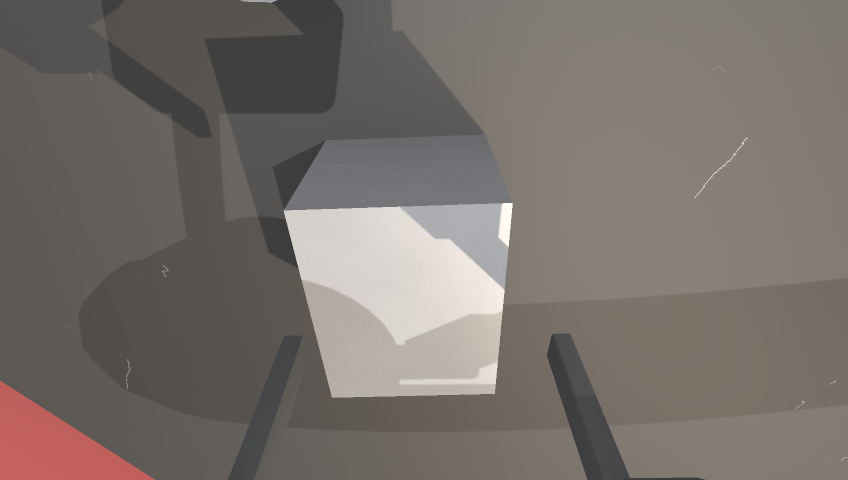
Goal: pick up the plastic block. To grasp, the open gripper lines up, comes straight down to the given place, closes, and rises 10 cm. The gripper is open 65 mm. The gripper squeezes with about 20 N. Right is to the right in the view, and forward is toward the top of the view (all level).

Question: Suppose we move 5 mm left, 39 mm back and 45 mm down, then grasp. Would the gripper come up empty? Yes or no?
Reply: No

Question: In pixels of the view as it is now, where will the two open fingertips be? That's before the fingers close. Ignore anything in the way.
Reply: (336, 328) and (493, 327)
